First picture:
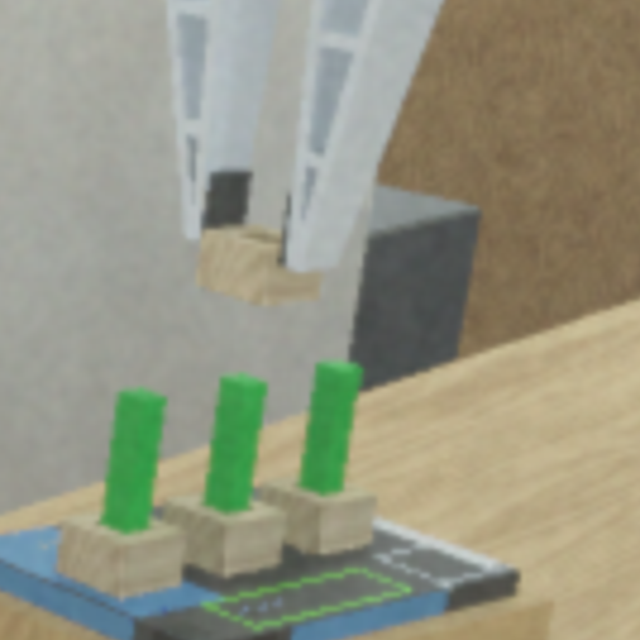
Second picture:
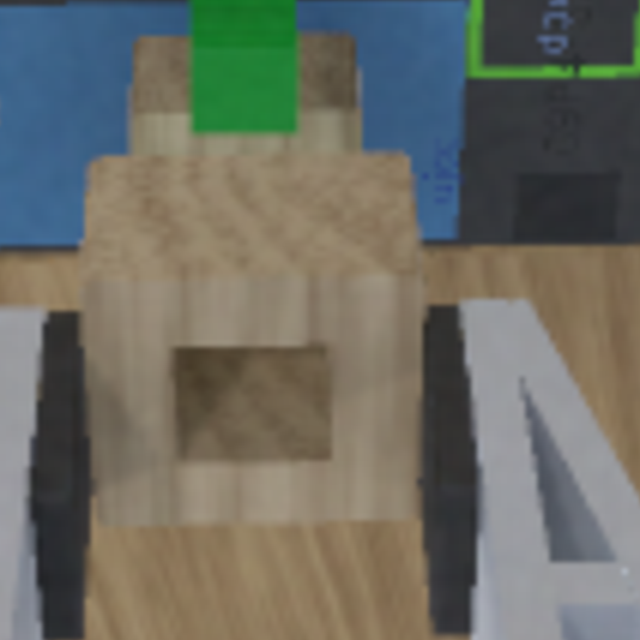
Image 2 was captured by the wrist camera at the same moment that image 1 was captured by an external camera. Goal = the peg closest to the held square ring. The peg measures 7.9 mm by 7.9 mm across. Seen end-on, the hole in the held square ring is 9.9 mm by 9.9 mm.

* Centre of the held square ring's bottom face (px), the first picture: [256, 292]
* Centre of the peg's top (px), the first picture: [244, 378]
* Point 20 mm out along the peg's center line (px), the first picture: [256, 294]
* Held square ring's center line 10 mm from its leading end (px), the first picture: [263, 249]
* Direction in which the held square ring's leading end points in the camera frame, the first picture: [-0.12, 0.94, 0.32]
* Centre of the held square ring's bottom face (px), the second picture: [251, 274]
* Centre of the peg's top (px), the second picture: [244, 91]
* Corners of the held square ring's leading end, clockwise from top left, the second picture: [86, 154], [411, 148], [403, 386], [102, 392]
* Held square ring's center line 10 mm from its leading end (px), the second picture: [253, 376]
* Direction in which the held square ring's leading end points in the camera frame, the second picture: [-0.02, -0.57, 0.82]
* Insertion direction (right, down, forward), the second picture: [-0.01, -0.57, 0.82]
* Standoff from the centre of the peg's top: 20.5 mm
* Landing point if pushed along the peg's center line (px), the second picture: [248, 95]
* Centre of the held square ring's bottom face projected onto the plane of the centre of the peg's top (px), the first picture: [244, 379]
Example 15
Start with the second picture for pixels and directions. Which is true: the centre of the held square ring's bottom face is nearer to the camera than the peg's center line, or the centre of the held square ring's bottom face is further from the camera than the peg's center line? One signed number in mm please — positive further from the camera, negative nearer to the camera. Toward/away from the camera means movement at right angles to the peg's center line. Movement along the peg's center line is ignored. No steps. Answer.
0.4
